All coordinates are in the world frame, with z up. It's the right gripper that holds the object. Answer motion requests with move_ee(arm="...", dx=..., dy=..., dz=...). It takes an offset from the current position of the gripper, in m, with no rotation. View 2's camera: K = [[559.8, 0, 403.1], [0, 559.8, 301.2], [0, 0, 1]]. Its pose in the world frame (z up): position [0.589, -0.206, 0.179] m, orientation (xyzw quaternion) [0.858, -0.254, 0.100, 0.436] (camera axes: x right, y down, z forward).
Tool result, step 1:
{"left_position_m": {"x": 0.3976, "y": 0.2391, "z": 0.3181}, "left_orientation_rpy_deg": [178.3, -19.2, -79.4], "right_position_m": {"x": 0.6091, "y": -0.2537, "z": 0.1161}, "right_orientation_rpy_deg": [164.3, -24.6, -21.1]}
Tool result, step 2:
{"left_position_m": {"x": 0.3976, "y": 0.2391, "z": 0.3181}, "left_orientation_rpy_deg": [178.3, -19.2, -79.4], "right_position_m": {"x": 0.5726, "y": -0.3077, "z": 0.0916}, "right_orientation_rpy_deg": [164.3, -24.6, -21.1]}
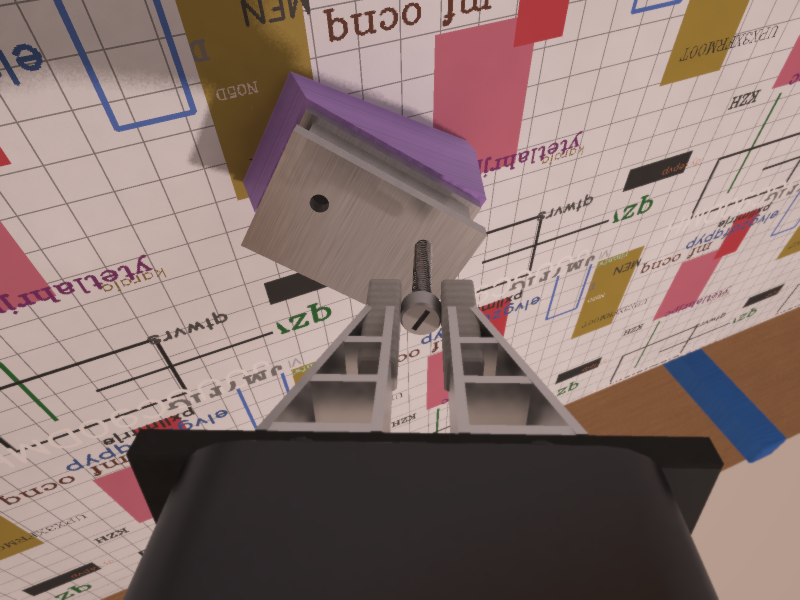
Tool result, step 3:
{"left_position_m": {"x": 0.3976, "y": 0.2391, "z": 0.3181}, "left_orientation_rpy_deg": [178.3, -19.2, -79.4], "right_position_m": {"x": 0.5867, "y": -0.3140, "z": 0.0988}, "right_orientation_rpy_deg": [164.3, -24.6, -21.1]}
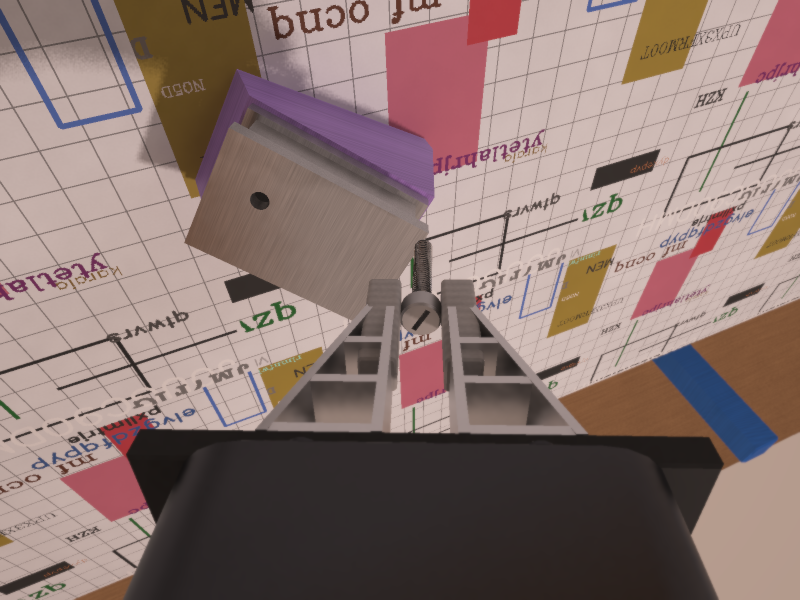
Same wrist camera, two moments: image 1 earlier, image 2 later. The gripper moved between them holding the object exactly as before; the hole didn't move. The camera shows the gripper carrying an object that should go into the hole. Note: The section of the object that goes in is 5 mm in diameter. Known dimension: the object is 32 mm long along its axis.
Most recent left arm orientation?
[178.3, -19.2, -79.4]

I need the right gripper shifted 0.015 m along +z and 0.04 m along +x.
move_ee(arm="right", dx=0.0400, dy=0.0000, dz=0.0150)
